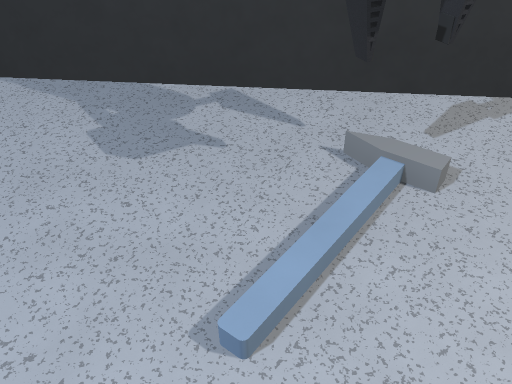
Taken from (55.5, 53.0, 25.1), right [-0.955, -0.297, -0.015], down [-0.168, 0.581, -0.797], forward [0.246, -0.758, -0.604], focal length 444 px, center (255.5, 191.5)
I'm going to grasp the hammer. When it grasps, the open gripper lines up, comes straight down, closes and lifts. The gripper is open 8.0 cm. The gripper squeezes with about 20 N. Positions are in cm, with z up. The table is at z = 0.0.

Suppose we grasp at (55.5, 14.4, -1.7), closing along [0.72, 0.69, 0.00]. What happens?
A finger hits the table on the way in.
